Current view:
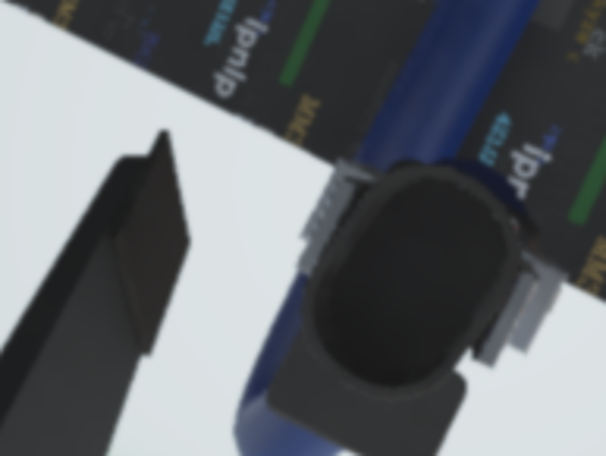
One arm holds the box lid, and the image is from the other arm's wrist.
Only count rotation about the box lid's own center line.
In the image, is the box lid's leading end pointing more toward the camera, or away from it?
Toward
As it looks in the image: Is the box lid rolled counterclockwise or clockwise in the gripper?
Clockwise
